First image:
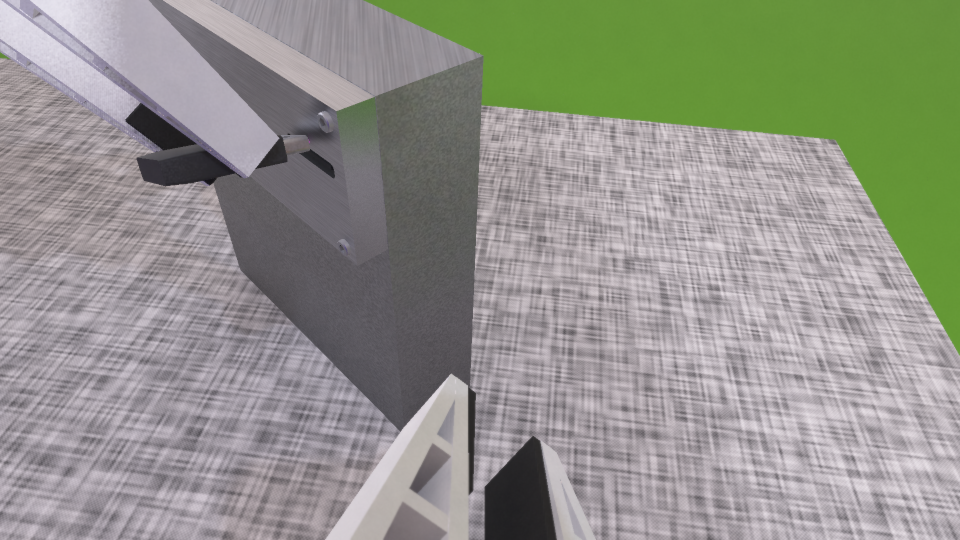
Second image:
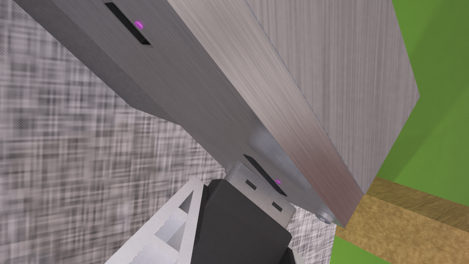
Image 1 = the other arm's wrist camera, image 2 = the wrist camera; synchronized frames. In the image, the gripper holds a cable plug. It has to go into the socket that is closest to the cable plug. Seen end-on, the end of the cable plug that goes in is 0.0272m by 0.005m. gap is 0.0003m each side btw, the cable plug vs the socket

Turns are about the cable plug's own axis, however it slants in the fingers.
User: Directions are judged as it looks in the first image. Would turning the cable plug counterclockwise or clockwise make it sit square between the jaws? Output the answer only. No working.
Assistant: Counterclockwise

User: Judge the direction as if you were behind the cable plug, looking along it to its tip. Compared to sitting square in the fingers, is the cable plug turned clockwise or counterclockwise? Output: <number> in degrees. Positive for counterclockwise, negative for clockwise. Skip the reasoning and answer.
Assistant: -7

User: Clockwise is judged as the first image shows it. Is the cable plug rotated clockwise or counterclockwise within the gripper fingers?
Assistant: Clockwise
